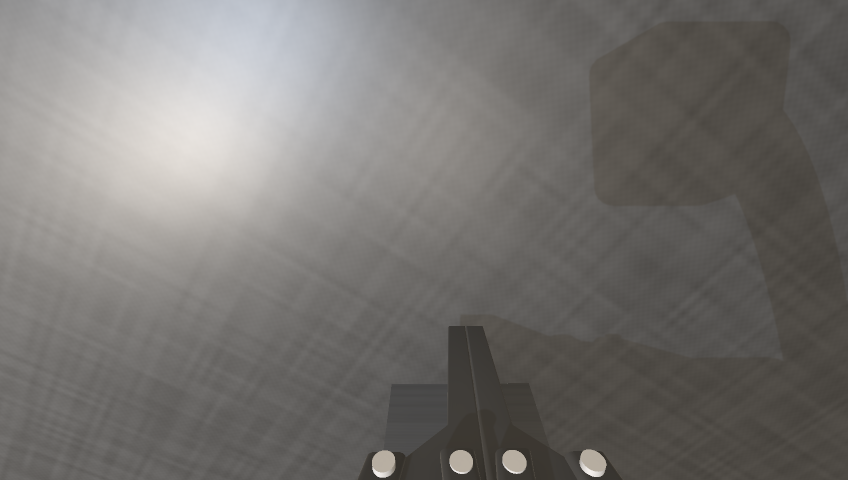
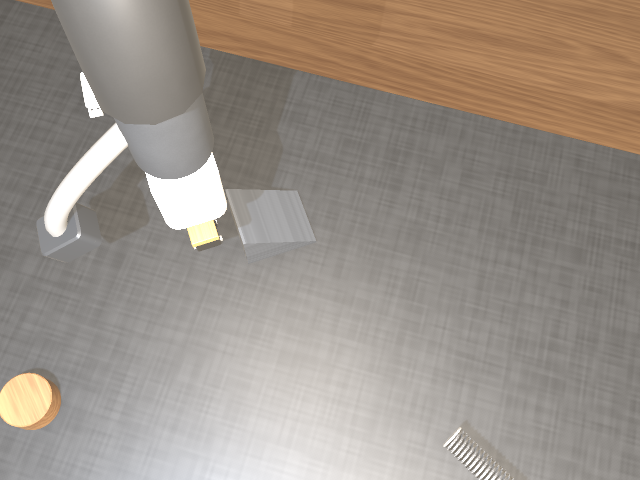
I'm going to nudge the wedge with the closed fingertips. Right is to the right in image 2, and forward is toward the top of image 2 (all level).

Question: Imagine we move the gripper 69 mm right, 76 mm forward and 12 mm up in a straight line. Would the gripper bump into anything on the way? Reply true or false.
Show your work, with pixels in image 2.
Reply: Path of the gripper's tip: (209, 242) to (291, 157)
Height above the table: 9 mm to 22 mm
After 21 mm, a finger hits the wedge at (234, 221).
Answer: true
